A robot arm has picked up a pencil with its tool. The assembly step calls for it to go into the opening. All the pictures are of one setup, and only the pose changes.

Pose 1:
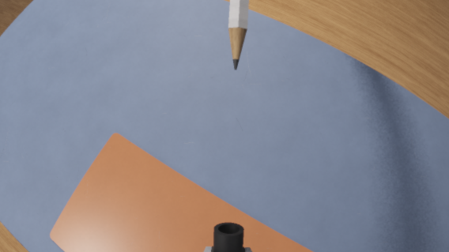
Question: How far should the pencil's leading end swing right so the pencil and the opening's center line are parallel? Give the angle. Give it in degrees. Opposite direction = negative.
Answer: 0.0
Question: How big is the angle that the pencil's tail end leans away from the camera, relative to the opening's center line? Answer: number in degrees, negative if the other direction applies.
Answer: 0.0
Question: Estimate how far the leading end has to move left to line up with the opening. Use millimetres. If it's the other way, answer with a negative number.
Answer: 0
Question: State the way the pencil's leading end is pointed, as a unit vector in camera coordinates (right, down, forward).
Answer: [-0.05, 0.98, 0.20]
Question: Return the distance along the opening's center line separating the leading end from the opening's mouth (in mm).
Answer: 70

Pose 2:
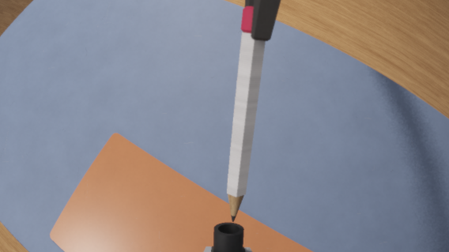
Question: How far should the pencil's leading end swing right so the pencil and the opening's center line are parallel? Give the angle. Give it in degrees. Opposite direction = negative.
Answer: 2.7
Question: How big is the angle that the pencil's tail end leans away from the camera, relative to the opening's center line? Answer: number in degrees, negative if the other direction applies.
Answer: -16.8
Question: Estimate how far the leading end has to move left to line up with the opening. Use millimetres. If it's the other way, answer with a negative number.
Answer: 2
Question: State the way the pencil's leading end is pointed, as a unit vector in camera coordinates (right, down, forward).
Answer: [-0.11, 0.88, 0.47]
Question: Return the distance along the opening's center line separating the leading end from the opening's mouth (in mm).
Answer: 4

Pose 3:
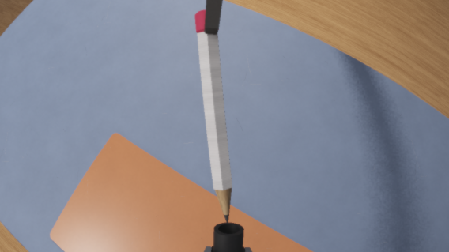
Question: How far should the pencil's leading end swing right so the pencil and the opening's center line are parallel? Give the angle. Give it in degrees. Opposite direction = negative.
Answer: -7.8
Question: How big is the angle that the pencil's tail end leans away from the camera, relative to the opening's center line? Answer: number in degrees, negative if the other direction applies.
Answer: -3.7
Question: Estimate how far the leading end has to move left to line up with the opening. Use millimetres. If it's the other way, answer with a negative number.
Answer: -1
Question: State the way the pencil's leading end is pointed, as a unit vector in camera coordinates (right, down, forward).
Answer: [0.08, 0.96, 0.27]
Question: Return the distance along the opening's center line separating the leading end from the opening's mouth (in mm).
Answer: 5
